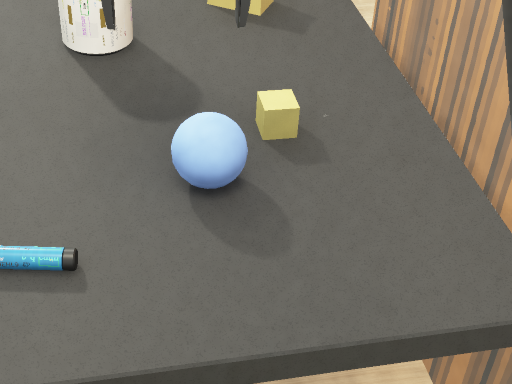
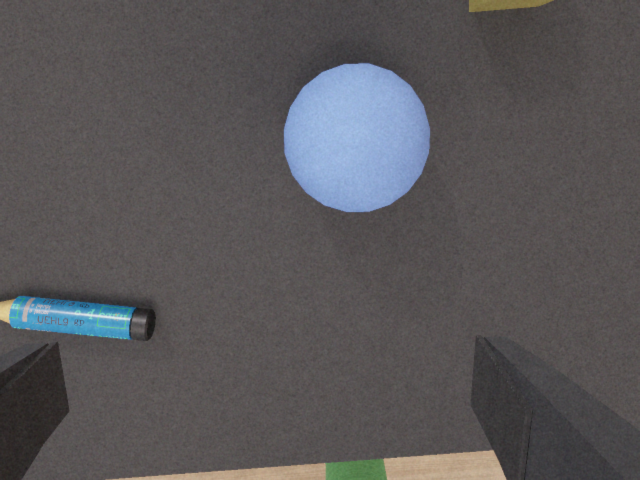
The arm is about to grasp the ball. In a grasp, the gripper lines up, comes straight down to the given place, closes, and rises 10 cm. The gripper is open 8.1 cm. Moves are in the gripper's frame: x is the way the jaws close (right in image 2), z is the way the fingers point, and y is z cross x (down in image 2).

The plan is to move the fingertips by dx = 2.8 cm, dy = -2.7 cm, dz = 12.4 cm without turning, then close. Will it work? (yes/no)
yes
